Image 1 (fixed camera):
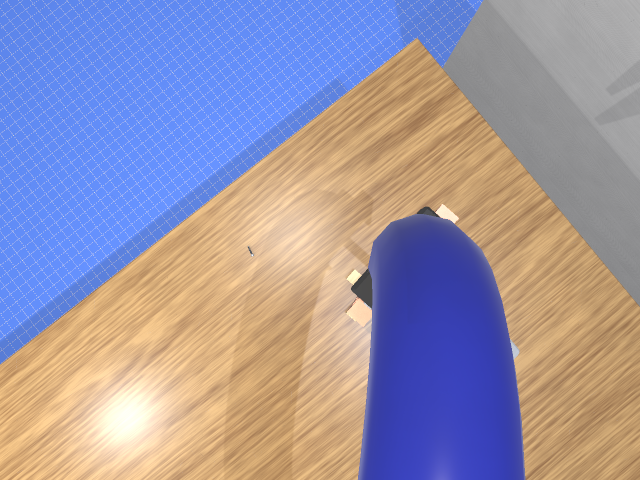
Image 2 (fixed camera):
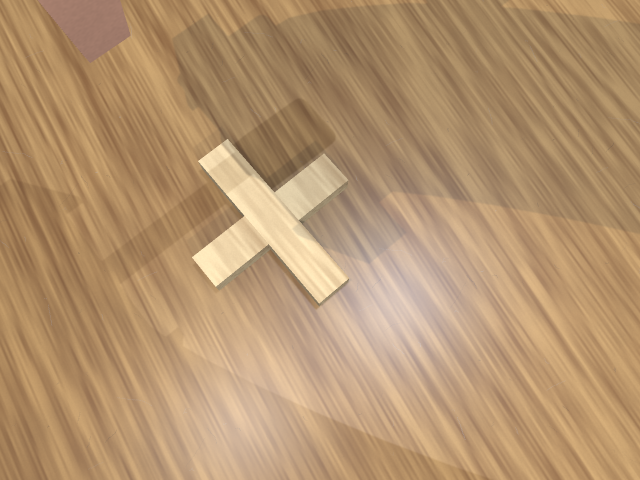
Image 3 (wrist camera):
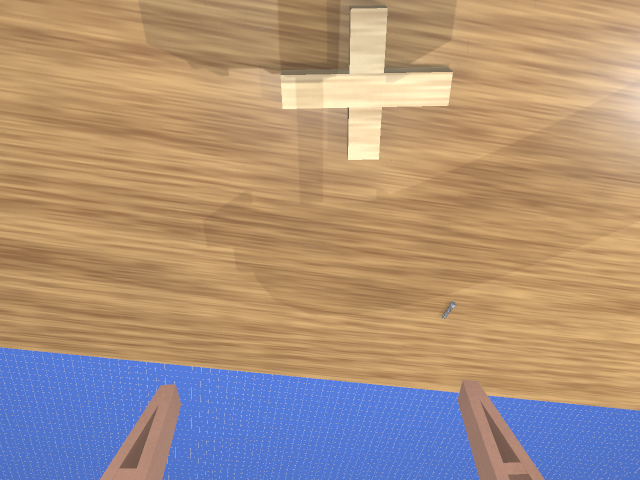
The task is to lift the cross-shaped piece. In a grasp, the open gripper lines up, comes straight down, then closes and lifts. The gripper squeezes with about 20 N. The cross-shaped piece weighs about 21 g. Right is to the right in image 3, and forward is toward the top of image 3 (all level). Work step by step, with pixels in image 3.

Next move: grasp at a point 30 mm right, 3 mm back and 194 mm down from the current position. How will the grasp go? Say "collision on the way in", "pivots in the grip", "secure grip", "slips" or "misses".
Open fingertips: (300, 139) and (426, 137)
Their height above the table: 7 mm
Way in: clear.
The fingers overlap it by 4 mm from their tips.
Width at the pads: 19 mm
Once gripped, the pads press on it head-on.
Weight: about 21 g
Center of mass: (365, 88), 31 mm horizontally from the middle of where it's gripped
The pads can hold that.
Answer: secure grip
